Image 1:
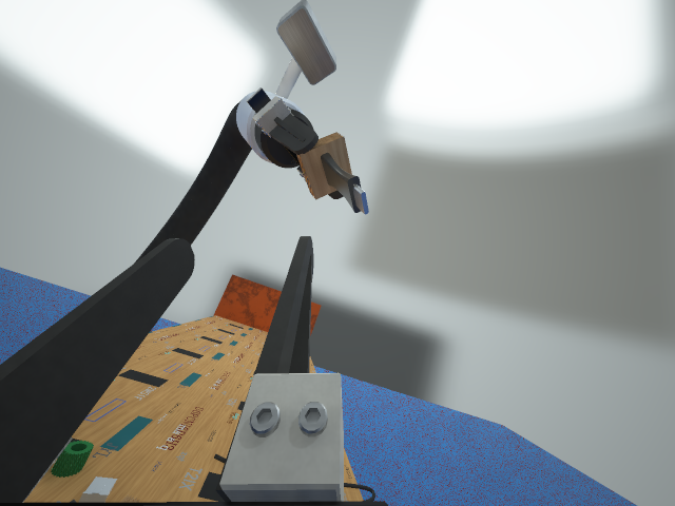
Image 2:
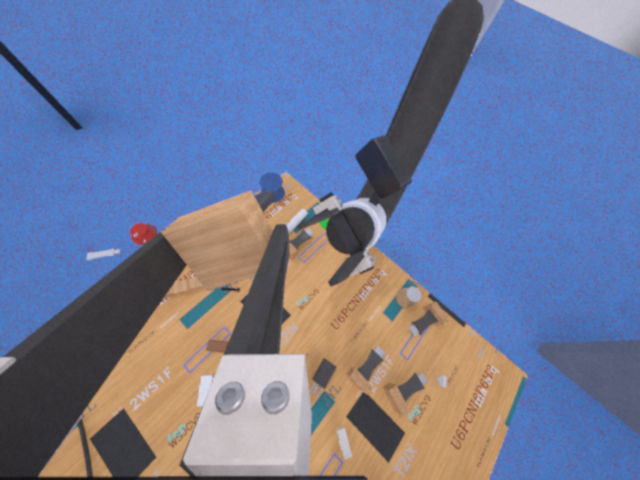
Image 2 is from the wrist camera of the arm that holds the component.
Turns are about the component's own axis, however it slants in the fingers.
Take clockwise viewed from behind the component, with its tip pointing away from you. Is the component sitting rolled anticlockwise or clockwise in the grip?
anticlockwise
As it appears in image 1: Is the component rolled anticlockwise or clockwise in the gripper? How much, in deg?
clockwise, 19°
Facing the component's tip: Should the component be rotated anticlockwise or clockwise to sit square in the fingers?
anticlockwise
